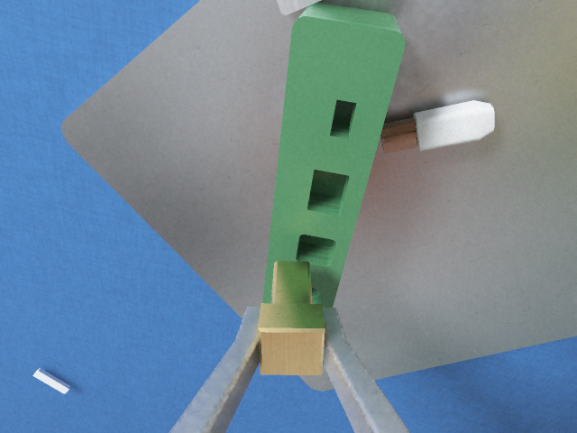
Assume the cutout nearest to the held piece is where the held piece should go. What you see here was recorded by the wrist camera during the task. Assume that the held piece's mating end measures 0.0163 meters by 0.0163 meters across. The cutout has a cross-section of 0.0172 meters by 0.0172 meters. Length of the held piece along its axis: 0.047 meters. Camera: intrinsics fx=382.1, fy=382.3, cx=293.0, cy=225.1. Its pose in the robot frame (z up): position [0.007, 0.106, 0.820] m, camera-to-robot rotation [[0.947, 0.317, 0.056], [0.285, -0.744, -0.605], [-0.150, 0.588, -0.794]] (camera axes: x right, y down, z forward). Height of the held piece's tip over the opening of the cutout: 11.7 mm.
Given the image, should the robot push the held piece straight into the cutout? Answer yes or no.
No. Swing the held piece's rear end 7° left and 9° away from the camera, pivoting on its tip. Turn it 7° clockwise, as seen from its rear end. Shift the held piece 8.5 mm right and 7.4 mm toward the camera. Then slide it straight in.

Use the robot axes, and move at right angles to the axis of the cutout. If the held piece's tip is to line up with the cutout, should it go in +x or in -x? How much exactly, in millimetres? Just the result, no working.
+x, 7.2 mm

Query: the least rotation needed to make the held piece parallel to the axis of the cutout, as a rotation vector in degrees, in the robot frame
[10, -6, 0]

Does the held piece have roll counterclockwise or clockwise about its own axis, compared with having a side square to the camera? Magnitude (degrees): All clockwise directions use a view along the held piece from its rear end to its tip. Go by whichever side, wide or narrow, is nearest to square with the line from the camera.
0°

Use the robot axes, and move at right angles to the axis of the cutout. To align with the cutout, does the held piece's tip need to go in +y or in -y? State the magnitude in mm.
+y, 8.7 mm
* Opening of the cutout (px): [315, 251]
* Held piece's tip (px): [292, 275]
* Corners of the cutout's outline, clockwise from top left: [299, 233], [336, 240], [330, 267], [295, 260]
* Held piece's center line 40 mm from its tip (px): [291, 340]
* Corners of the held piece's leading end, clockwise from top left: [274, 260], [310, 261], [309, 290], [274, 289]
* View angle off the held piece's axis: 36°
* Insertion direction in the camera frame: [0.15, -0.59, 0.79]
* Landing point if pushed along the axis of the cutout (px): [295, 259]
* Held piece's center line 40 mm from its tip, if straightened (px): [275, 349]
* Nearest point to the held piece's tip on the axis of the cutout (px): [312, 267]
